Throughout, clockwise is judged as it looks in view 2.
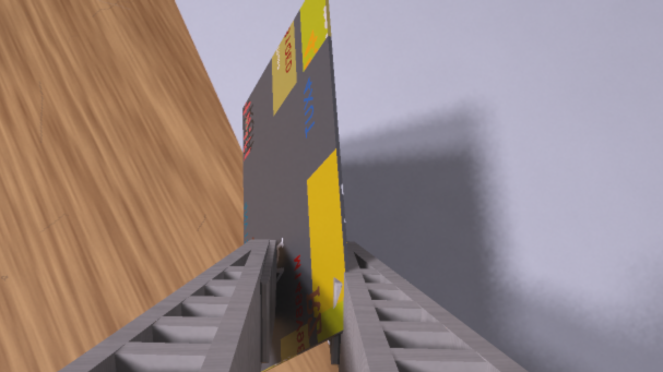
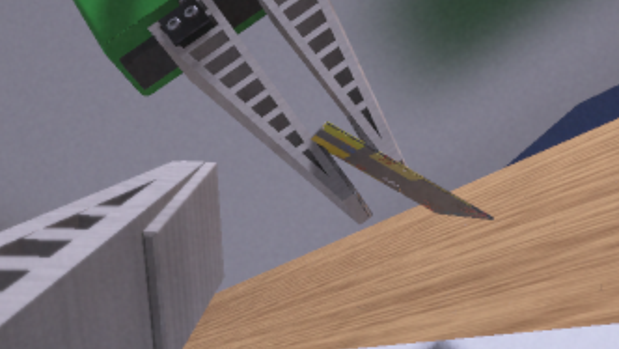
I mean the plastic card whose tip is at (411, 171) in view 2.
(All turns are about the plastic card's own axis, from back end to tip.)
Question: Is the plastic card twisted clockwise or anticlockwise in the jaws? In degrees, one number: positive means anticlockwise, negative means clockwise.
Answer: 25
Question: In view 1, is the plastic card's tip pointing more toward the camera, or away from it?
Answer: Away
